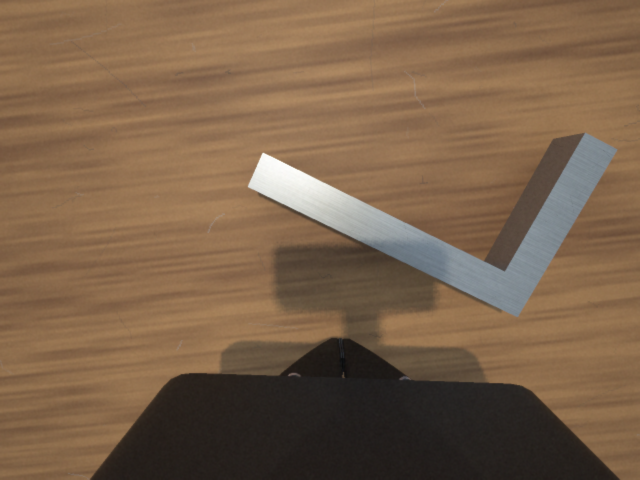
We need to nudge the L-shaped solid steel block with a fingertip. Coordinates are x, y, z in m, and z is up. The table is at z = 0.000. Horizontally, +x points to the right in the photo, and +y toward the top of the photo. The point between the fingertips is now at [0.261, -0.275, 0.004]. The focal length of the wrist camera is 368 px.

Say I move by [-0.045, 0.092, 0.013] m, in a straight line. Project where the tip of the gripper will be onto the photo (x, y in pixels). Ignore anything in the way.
[226, 134]

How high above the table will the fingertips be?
0.017 m

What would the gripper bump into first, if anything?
The L-shaped solid steel block

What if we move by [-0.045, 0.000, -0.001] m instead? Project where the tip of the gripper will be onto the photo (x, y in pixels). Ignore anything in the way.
[242, 344]

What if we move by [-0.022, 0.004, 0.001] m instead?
[290, 338]

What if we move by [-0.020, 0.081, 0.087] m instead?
[256, 140]

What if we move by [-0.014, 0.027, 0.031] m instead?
[305, 312]

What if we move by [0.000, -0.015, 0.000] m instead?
[339, 377]
